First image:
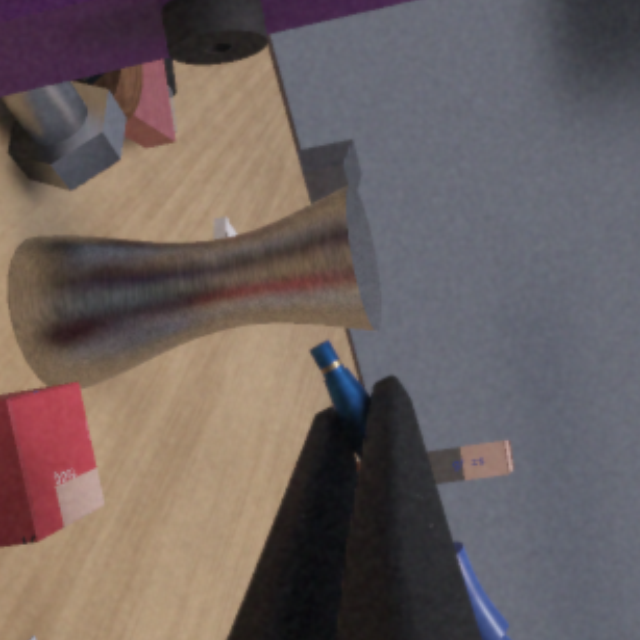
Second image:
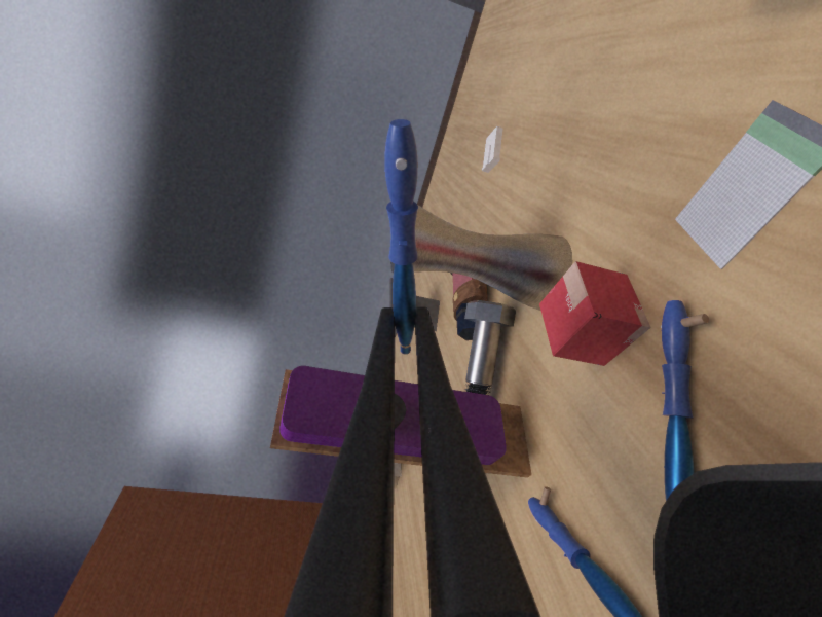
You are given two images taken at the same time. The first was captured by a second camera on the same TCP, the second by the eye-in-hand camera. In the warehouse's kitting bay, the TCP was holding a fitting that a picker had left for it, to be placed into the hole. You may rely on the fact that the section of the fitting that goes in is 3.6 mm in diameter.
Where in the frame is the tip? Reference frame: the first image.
(318, 345)

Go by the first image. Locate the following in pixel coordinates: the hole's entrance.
(218, 48)

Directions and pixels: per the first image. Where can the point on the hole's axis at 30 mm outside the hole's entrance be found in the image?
(253, 240)

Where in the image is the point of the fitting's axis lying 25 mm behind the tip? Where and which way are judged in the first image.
(397, 480)

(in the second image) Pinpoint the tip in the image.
(405, 350)

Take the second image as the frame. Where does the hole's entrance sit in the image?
(389, 407)

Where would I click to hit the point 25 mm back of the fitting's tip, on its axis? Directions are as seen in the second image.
(404, 295)

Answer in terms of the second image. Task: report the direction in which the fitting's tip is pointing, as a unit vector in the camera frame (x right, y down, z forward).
[0.01, 0.73, 0.68]

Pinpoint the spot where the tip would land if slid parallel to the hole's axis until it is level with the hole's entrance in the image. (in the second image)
(370, 409)

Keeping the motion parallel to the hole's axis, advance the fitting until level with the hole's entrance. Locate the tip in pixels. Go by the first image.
(264, 33)

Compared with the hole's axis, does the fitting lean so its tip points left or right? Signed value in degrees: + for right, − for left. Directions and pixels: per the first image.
-20

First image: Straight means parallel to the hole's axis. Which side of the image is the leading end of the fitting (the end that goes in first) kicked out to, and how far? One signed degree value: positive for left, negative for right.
20°

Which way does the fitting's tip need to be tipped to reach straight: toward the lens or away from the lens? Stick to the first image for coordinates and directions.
Away from the lens, by 4°.

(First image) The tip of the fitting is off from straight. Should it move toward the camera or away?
away

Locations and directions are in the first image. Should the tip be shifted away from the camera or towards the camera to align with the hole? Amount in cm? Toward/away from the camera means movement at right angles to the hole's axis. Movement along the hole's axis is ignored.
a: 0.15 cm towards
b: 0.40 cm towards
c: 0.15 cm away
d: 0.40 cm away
d

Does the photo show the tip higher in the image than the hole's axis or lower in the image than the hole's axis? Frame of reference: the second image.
lower

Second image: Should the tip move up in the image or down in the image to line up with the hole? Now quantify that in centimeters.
0.21 cm up

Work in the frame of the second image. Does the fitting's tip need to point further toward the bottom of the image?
No

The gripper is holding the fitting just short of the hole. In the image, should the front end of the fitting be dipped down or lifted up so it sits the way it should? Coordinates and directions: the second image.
up
